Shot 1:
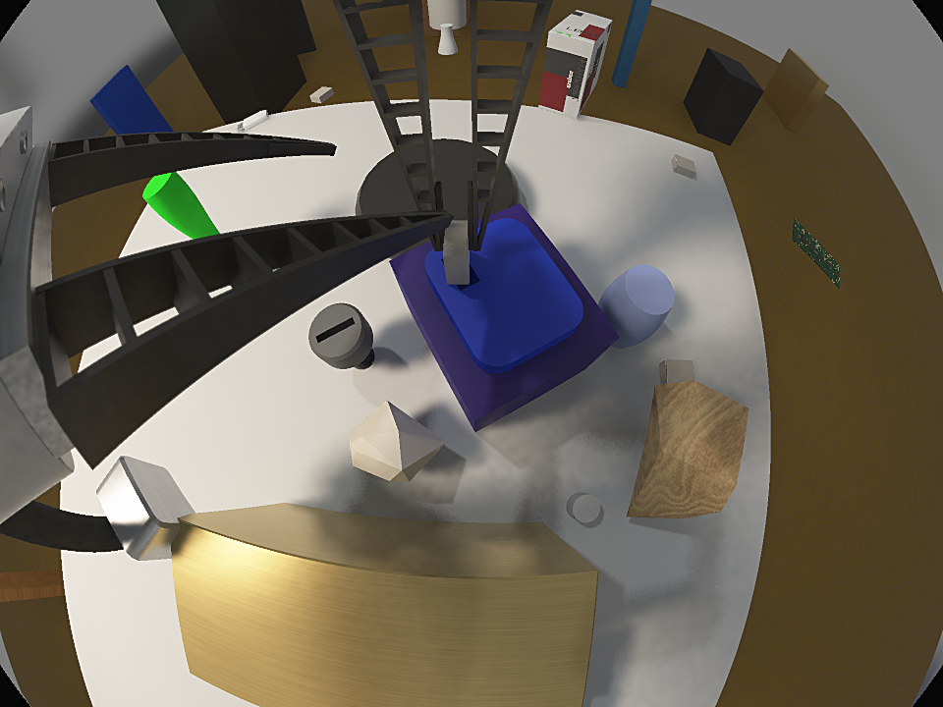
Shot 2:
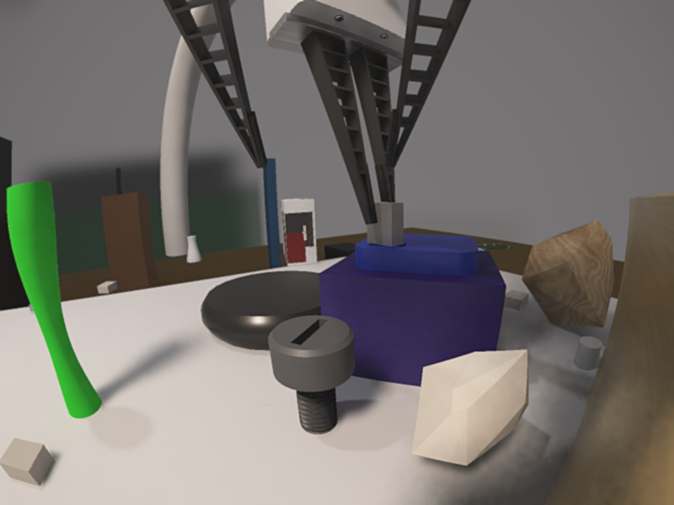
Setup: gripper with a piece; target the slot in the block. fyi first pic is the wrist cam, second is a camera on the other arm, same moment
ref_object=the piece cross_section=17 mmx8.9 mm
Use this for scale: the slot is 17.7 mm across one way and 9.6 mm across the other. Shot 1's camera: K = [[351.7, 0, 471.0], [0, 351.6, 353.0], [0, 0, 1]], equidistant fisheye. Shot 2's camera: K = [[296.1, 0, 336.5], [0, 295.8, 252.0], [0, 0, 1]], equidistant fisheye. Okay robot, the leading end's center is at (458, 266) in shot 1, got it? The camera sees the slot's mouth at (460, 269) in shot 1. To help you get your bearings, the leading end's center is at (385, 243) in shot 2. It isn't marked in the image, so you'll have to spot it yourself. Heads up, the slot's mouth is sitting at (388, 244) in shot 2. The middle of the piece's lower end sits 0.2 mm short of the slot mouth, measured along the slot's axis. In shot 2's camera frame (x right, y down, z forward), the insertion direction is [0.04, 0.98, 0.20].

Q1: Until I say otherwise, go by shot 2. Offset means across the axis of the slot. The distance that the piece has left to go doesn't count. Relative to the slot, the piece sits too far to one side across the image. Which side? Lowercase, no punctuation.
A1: left

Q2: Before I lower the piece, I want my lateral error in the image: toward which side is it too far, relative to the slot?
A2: The left.

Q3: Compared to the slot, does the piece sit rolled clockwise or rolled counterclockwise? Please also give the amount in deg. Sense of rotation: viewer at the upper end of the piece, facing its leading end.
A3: 29 deg clockwise

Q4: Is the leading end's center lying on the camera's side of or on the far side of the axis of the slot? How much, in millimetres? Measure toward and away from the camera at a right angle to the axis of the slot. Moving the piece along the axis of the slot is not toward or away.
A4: 0 mm

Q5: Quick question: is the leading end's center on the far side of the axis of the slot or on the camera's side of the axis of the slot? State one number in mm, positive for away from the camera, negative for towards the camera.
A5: 0
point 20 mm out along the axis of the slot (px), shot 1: (458, 242)
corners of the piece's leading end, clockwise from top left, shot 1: (449, 250), (469, 250), (468, 284), (447, 284)
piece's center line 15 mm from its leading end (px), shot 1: (456, 246)
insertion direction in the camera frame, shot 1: [0.02, 0.30, 0.95]
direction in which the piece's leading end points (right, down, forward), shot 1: [0.02, 0.30, 0.95]
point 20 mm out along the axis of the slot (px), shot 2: (387, 204)
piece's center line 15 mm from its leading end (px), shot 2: (384, 214)
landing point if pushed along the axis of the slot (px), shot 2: (385, 244)
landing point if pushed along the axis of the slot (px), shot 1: (458, 267)
